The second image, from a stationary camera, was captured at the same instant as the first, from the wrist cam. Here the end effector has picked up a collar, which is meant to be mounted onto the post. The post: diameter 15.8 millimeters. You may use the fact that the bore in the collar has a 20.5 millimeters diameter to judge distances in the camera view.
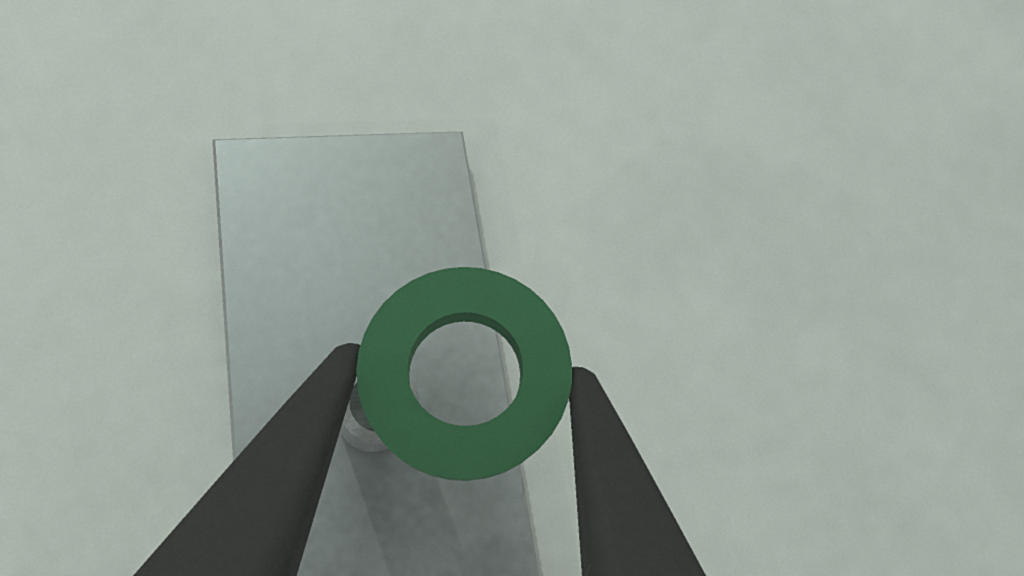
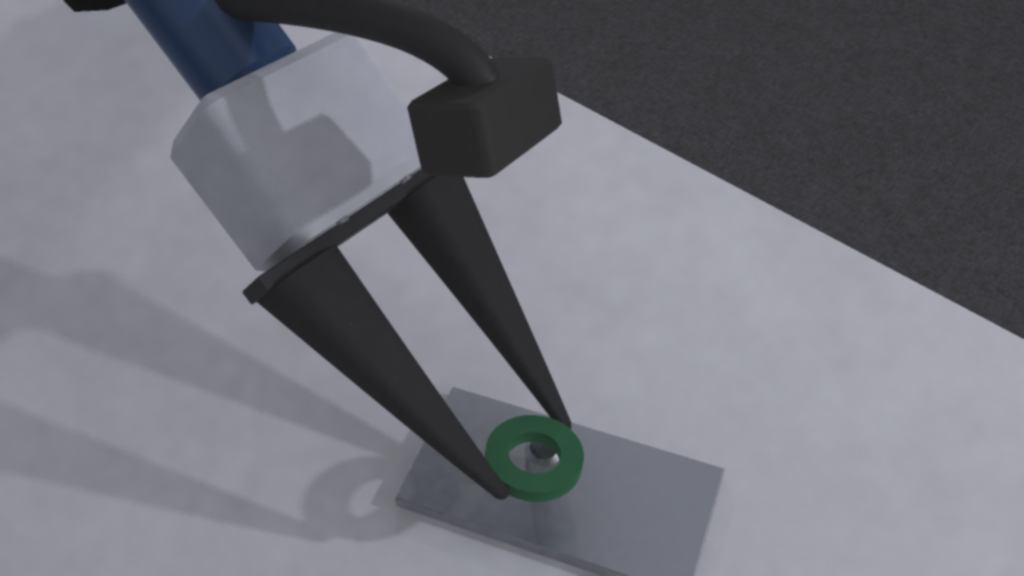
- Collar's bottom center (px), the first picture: [465, 374]
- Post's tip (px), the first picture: [380, 401]
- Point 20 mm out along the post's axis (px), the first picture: [388, 382]
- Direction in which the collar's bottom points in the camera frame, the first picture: [-0.08, 0.33, 0.94]
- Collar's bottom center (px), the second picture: [533, 462]
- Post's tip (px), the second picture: [544, 446]
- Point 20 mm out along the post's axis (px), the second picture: [543, 419]
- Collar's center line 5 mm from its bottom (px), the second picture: [534, 454]
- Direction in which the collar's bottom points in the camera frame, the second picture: [-0.07, 0.75, 0.66]
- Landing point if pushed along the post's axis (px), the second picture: [533, 477]
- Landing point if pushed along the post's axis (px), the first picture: [454, 385]
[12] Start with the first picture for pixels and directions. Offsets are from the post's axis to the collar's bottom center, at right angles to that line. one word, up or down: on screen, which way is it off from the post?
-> up
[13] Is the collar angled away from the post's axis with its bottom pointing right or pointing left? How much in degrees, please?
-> 9.1 degrees right
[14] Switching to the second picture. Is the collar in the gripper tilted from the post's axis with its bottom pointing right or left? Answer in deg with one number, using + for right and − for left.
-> -5.4
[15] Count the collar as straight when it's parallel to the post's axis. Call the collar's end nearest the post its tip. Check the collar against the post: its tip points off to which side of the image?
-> Left
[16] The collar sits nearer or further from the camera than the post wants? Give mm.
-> Nearer, 14.4 mm.
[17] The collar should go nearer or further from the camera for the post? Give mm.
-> Further, 14.4 mm.
